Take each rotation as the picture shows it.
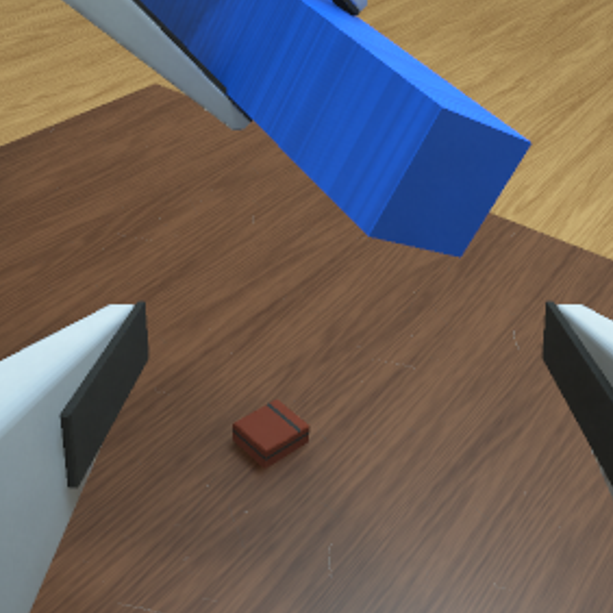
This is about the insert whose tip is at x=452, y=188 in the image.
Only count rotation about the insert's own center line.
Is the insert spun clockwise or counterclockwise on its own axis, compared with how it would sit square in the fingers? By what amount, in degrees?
24° counterclockwise

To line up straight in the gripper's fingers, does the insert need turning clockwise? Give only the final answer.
Yes
